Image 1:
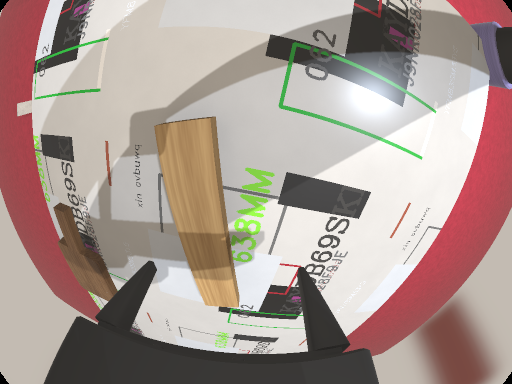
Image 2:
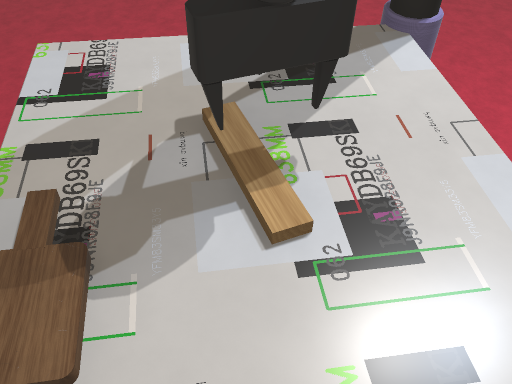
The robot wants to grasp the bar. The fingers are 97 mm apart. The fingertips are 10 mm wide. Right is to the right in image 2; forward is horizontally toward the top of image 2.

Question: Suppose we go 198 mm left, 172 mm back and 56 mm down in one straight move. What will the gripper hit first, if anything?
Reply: The cutting board
